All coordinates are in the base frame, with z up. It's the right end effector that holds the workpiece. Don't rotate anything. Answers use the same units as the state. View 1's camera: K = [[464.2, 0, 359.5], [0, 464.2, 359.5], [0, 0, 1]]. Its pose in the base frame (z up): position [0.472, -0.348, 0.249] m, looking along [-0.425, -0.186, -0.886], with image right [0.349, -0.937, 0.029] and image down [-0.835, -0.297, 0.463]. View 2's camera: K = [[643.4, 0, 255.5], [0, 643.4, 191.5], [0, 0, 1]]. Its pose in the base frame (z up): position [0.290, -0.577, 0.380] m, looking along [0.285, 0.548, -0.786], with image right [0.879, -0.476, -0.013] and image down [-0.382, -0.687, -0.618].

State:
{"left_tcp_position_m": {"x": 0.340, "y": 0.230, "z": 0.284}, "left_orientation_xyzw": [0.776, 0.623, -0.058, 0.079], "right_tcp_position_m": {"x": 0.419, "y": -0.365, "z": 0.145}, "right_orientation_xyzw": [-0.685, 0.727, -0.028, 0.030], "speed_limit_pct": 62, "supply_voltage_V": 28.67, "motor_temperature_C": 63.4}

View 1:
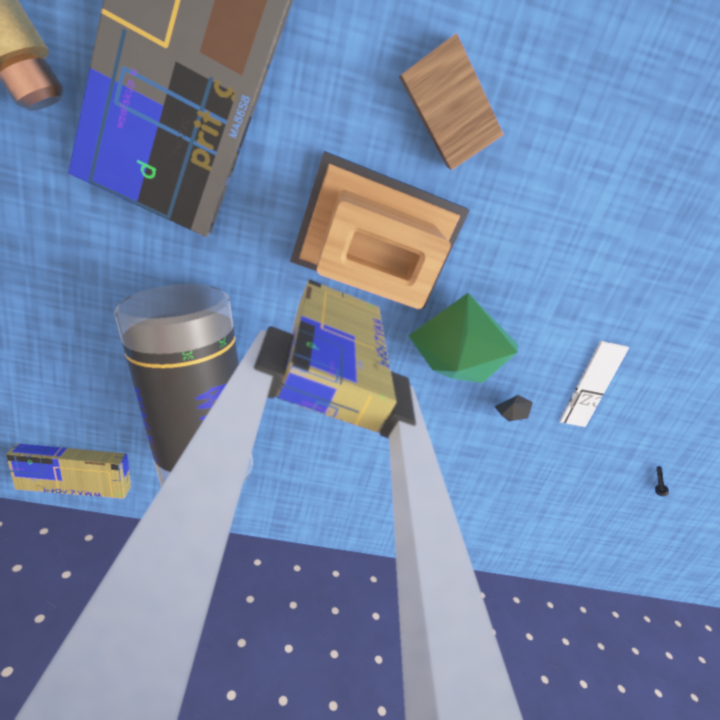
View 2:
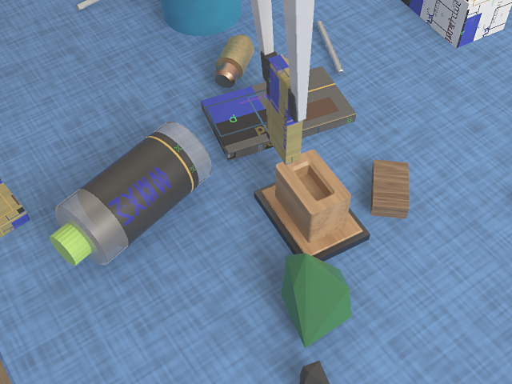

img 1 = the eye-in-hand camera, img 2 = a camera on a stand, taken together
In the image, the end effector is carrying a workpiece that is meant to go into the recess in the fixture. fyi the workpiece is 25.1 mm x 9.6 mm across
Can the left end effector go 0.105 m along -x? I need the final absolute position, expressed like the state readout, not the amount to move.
{"x": 0.235, "y": 0.230, "z": 0.284}

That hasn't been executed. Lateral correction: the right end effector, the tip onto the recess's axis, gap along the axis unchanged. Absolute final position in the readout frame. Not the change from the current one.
{"x": 0.433, "y": -0.377, "z": 0.145}
